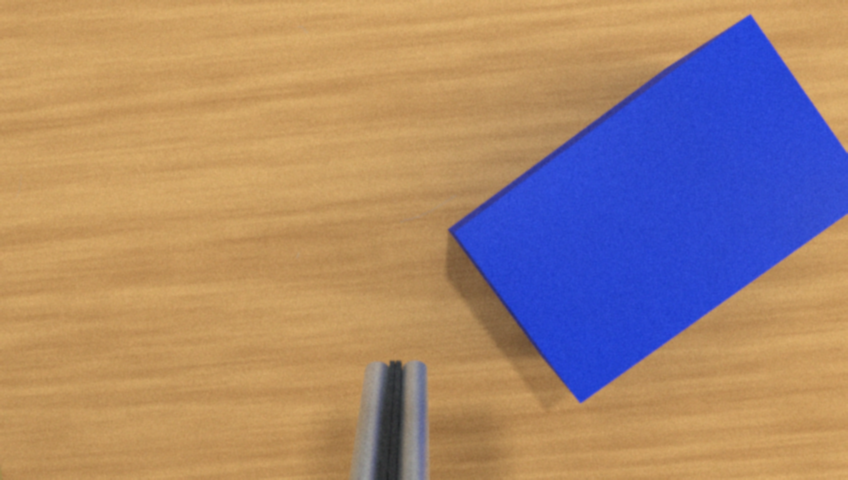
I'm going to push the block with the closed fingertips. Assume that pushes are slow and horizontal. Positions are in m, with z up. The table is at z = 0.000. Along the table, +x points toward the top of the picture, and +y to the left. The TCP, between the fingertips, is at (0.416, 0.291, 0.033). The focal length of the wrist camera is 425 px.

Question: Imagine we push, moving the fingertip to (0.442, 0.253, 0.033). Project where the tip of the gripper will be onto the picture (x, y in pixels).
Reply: (533, 289)

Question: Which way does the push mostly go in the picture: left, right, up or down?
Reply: right

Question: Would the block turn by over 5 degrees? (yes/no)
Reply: no
